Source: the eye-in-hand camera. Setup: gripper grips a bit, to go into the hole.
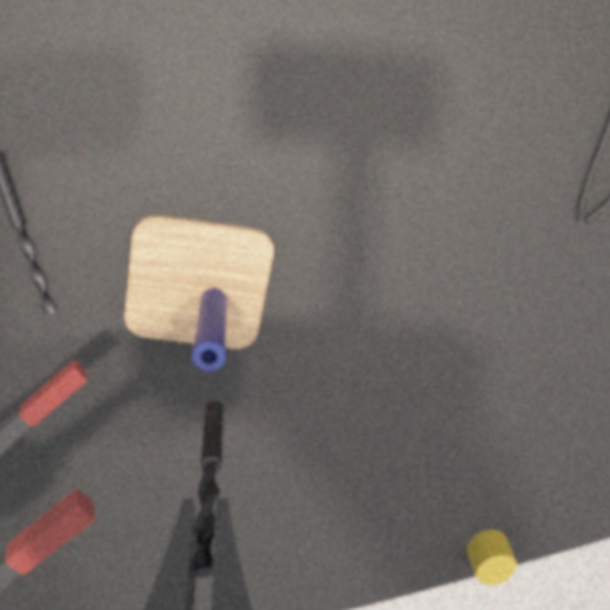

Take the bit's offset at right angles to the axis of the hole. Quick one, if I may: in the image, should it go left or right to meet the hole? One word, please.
left

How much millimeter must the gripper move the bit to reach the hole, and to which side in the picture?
3.1 mm to the left

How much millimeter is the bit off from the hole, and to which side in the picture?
3.1 mm to the right

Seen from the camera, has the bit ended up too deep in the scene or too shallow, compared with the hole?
Too deep

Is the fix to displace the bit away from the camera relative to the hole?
No

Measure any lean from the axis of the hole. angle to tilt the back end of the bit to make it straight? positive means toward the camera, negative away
-2°

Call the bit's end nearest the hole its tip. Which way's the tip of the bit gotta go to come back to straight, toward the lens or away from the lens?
Toward
